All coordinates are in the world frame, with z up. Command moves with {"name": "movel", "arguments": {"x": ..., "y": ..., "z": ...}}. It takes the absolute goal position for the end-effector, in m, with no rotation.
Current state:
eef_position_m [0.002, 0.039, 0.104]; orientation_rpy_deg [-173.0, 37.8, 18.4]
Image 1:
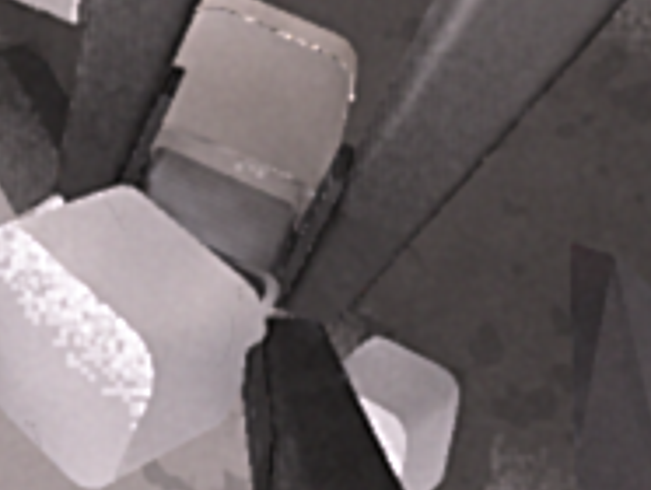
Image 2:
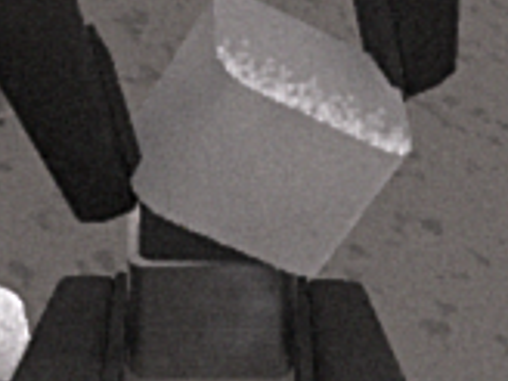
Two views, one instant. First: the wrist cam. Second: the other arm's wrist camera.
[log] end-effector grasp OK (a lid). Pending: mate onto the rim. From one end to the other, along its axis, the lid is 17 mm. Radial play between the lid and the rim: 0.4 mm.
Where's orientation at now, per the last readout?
[-173.0, 37.8, 18.4]

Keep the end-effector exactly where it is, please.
{"name": "movel", "arguments": {"x": 0.002, "y": 0.039, "z": 0.104}}
